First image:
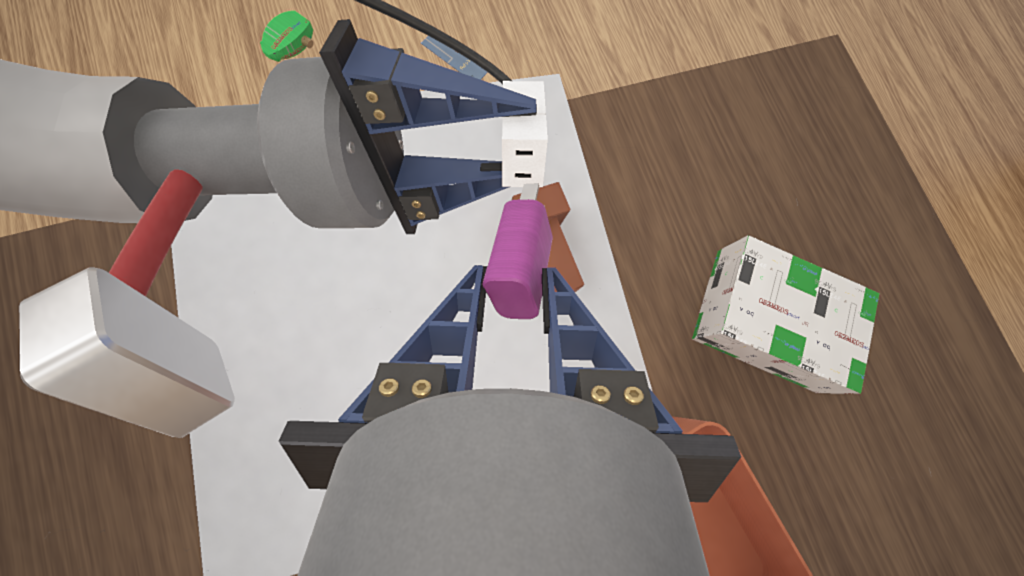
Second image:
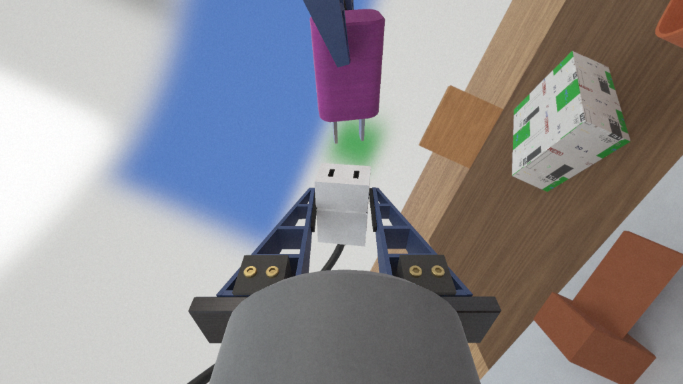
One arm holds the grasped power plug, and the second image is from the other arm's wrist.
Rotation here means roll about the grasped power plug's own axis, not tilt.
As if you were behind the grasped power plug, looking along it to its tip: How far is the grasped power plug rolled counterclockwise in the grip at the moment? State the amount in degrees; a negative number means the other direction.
15
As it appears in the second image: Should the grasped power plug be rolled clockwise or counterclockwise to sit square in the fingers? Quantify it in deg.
15° clockwise
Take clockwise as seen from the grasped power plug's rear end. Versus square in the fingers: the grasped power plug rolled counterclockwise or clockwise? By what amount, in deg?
15° counterclockwise
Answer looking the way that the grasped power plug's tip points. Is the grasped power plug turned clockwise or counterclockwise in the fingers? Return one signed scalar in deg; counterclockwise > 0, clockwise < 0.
15
